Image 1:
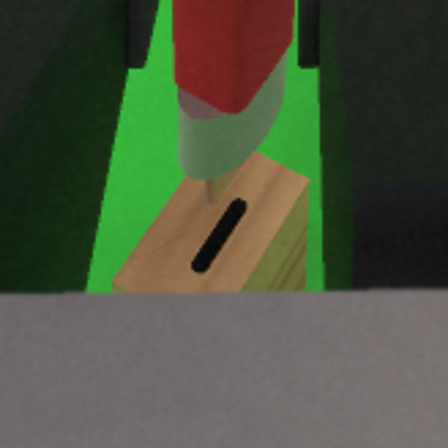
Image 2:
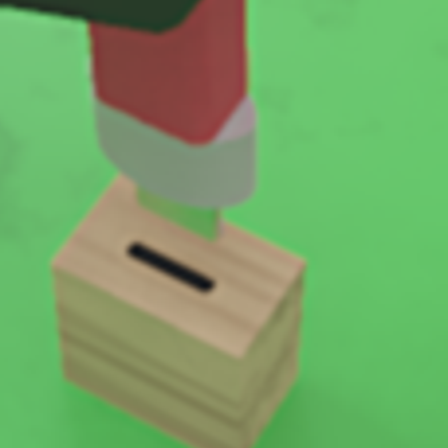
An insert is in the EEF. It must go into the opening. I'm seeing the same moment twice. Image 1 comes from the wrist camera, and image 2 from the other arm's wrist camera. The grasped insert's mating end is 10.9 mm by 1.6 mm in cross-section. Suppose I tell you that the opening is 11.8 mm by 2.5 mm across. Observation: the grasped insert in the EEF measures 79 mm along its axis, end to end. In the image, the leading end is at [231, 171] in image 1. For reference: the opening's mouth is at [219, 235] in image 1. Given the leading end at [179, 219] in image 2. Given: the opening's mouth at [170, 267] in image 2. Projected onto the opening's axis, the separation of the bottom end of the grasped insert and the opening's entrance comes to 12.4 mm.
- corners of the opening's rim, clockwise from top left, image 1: [235, 195], [250, 204], [203, 276], [187, 267]
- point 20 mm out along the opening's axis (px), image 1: [218, 144]
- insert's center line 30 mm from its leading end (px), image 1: [234, 27]
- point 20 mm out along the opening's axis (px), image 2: [168, 168]
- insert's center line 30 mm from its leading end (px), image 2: [169, 56]
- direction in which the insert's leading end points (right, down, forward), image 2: [0.00, 0.62, 0.79]
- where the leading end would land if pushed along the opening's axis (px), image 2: [180, 279]
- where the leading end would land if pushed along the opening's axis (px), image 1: [231, 226]
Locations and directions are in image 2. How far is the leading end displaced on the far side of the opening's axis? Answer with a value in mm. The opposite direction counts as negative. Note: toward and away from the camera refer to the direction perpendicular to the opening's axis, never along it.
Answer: -1.6
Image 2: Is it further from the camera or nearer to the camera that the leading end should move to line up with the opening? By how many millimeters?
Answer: further, 1.6 mm
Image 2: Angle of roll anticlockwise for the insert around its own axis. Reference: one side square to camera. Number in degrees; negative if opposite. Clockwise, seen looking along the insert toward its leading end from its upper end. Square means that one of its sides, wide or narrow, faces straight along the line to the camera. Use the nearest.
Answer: -34.7
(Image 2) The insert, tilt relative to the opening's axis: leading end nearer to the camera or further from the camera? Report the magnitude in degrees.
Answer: further, 1.3°
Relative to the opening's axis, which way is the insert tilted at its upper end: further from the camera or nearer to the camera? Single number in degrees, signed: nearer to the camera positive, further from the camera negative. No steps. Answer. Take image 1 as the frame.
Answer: +1.7
